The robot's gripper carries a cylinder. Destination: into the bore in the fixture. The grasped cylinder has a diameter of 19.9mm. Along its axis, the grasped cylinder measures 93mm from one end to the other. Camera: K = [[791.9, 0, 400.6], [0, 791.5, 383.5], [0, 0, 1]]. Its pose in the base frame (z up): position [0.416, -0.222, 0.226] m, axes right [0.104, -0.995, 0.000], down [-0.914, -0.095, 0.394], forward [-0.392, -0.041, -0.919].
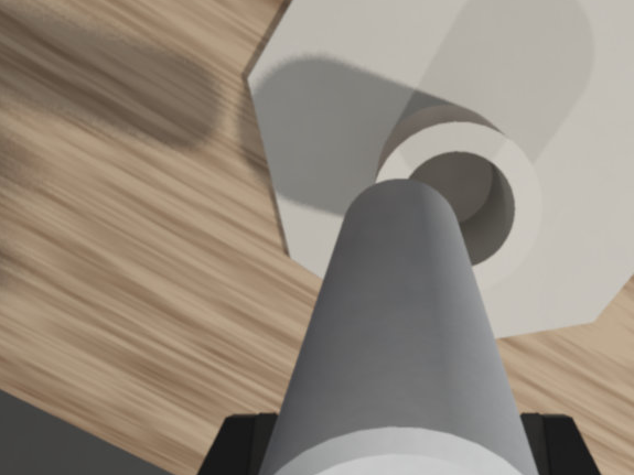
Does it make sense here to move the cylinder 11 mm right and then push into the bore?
Yes. It's already straight, so go ahead.
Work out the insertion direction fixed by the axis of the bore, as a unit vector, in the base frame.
[0.00, 0.00, -1.00]
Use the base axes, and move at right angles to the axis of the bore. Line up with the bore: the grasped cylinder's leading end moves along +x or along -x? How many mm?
1 mm +x
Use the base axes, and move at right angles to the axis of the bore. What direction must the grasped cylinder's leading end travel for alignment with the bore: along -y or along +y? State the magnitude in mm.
11 mm -y
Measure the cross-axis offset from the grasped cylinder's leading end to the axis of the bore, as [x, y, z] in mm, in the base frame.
[0.9, -11.0, 0.0]
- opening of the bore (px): (456, 211)
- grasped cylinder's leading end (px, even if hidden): (400, 237)
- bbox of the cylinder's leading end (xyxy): [347, 184, 452, 288]
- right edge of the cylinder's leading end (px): (452, 237)
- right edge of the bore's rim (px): (515, 211)
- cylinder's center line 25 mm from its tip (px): (399, 277)
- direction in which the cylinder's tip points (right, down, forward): [0.00, -0.39, 0.92]
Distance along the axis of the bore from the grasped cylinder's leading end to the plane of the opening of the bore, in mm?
Unclear when looking along the axis: about 16 to 33 mm. A look from the side would settle it.
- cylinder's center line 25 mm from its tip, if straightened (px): (399, 277)
